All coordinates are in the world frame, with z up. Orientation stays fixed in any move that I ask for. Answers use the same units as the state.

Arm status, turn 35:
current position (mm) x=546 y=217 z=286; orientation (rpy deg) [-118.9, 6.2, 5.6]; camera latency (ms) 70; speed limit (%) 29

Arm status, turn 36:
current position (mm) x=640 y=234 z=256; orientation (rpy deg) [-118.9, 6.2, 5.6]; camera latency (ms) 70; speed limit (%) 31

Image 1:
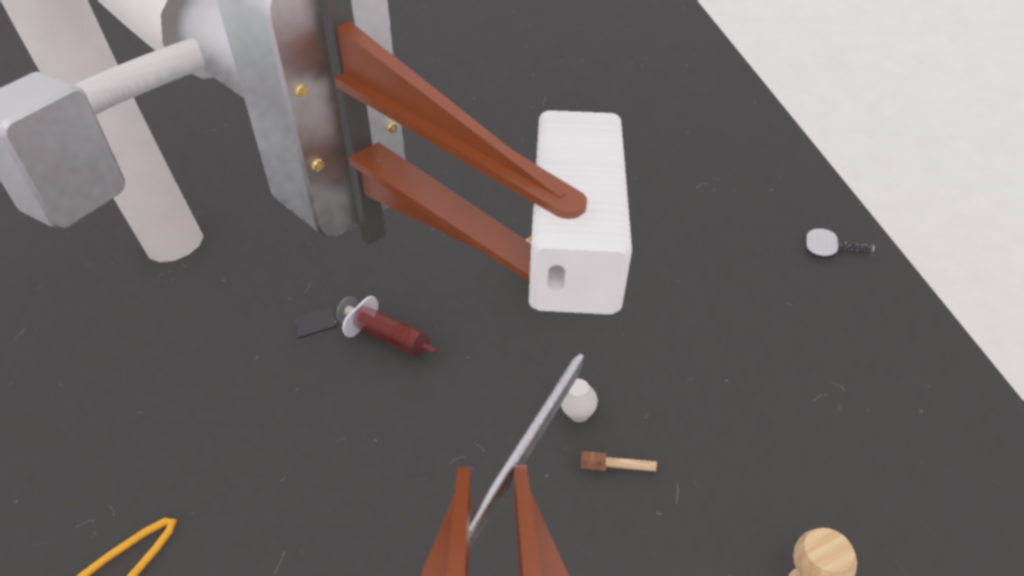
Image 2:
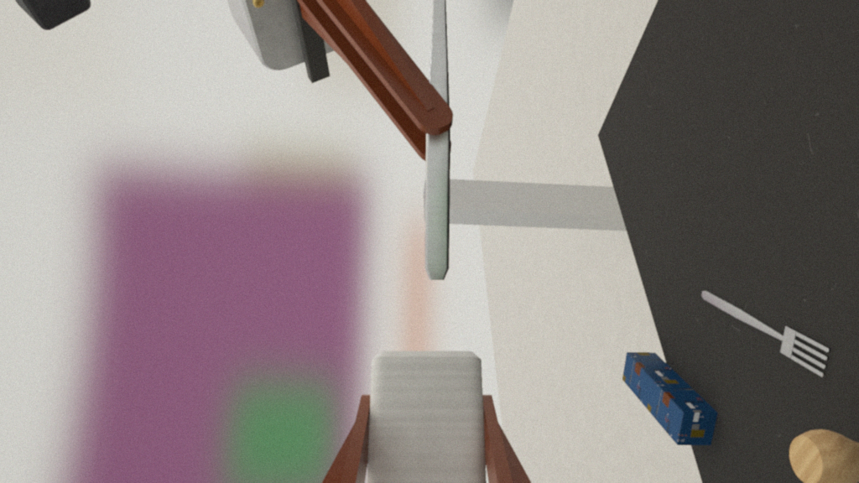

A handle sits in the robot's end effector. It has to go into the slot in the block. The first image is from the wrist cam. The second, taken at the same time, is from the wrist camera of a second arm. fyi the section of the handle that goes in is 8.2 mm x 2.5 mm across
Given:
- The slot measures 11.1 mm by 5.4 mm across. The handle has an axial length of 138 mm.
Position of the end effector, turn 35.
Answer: x=546 y=217 z=286
